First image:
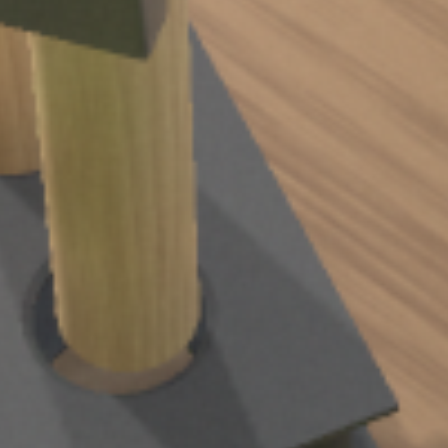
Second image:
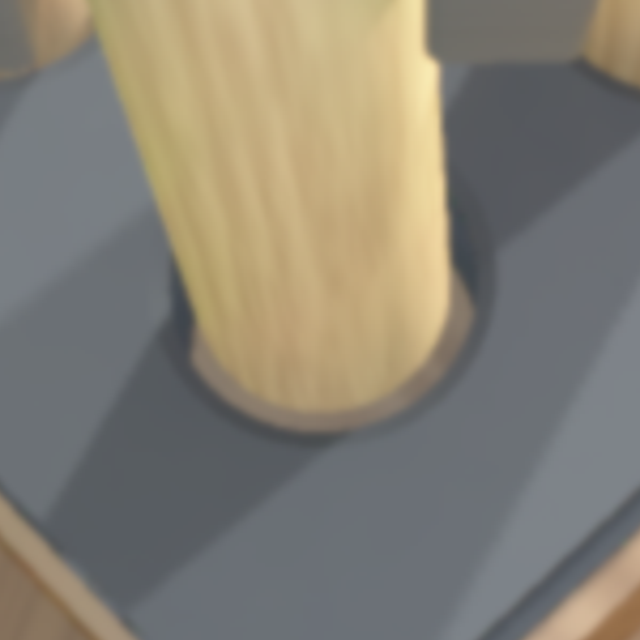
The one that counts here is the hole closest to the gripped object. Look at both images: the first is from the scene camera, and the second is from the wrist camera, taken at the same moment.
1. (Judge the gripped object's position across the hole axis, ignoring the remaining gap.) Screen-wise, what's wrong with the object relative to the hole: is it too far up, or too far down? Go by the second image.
It's too far down on the screen.
